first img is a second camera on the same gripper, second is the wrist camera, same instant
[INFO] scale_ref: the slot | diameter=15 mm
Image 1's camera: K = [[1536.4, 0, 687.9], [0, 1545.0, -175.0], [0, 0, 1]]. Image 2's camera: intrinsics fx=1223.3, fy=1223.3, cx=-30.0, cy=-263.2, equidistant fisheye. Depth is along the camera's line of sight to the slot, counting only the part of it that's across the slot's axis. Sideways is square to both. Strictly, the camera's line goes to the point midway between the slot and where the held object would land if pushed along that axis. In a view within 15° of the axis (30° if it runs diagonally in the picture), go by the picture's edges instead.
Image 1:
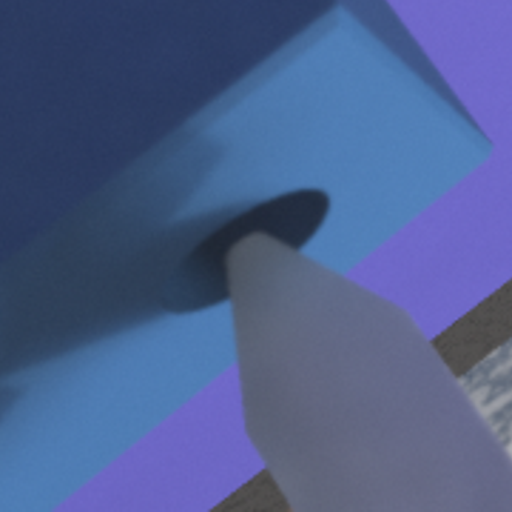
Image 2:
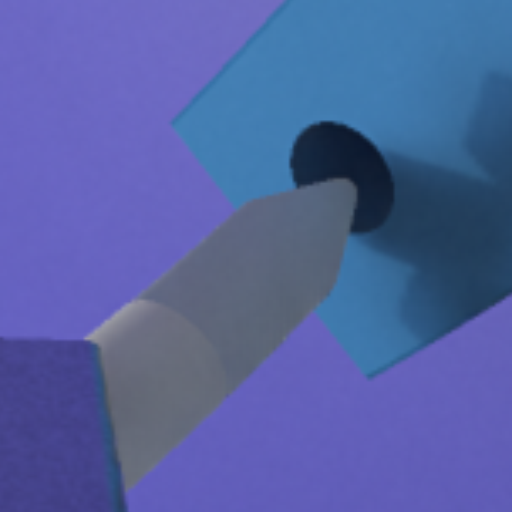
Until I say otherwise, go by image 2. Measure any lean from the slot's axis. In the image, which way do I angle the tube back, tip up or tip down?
Tip down
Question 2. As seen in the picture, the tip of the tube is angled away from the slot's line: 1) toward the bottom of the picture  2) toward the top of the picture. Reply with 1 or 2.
2
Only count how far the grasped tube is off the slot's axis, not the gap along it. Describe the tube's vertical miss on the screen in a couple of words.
Too far down
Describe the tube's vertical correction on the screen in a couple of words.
Move it up
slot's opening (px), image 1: (247, 251)
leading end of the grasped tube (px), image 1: (246, 248)
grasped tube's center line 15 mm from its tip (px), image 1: (346, 398)
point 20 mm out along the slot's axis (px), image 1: (381, 463)
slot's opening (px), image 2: (340, 178)
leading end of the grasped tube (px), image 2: (344, 190)
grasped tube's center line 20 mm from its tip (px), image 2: (245, 288)
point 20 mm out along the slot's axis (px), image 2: (234, 258)
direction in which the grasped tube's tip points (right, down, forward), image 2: [0.72, -0.28, 0.63]
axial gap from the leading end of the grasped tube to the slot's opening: 0.3 mm
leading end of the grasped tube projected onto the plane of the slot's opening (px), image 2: (346, 189)
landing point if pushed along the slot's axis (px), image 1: (244, 245)
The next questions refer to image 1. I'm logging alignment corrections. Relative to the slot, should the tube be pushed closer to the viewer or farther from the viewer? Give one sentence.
It should be pushed farther from the viewer.
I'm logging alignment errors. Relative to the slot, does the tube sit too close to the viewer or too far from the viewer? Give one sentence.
It sits too close to the viewer.
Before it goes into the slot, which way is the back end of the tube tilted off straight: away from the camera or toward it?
The back end is tilted 6° toward the camera.
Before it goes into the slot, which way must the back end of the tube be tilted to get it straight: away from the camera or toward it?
The back end must be tilted 6° away from the camera.
